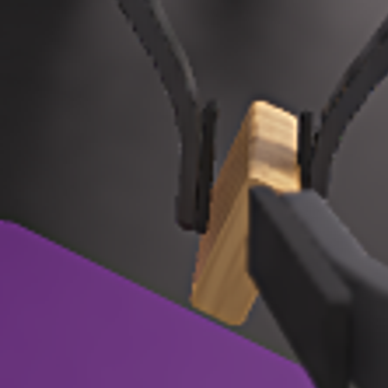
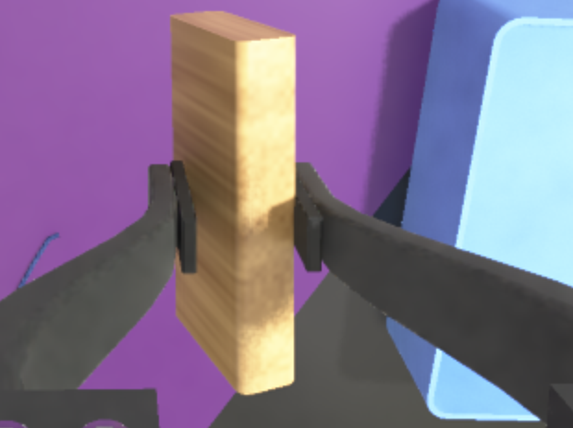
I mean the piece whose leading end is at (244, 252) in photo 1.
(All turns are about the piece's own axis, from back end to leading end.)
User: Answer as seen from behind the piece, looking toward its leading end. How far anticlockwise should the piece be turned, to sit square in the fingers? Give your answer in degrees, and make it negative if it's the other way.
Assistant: -19
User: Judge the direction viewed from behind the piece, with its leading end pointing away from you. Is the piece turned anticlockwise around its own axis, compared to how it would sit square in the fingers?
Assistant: Yes
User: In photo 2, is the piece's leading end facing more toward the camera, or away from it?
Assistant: Away
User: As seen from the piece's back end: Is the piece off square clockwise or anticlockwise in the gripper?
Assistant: Anticlockwise
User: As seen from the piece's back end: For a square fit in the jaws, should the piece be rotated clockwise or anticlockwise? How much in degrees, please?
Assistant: 19° clockwise
